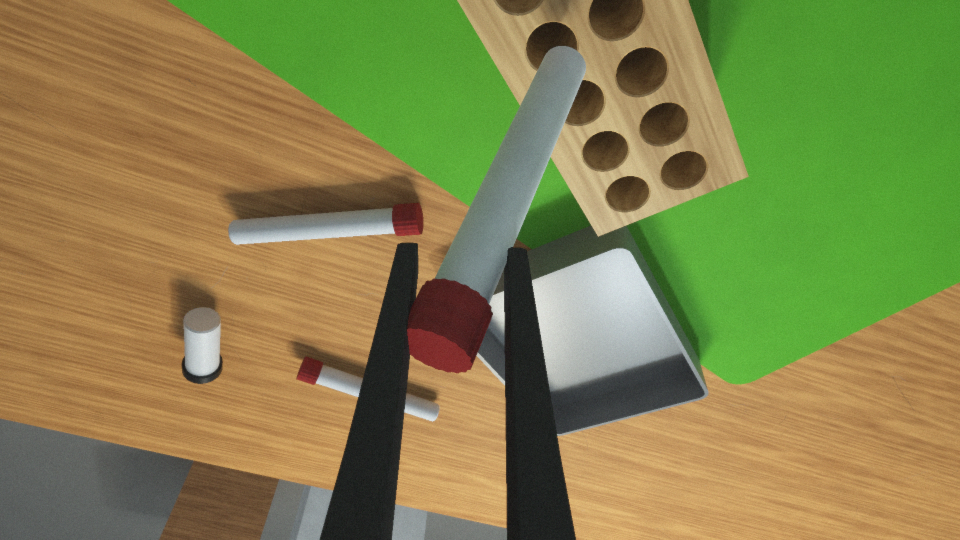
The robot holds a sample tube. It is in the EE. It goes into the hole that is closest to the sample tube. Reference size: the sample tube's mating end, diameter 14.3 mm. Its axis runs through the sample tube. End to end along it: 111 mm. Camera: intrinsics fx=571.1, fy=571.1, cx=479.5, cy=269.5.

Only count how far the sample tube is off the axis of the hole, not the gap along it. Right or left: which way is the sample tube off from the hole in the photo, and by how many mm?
Right, 4 mm
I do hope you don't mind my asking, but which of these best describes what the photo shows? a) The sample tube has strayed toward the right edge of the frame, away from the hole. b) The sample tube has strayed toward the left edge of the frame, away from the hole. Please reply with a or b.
a
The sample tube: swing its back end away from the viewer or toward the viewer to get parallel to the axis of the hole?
Toward
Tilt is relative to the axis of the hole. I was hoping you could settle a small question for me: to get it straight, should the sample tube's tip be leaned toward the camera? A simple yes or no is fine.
No
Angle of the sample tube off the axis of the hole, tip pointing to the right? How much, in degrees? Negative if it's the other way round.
19
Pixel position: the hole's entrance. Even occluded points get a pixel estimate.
x=551, y=48
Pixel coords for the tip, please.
x=565, y=64
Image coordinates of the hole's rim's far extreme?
x=554, y=72
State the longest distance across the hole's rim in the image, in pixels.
52 px
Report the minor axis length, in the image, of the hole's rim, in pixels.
49 px
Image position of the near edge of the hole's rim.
x=548, y=23
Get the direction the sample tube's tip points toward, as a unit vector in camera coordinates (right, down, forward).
[0.34, -0.77, 0.54]
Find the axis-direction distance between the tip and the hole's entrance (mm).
13 mm
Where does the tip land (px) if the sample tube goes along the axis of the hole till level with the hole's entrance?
x=562, y=48
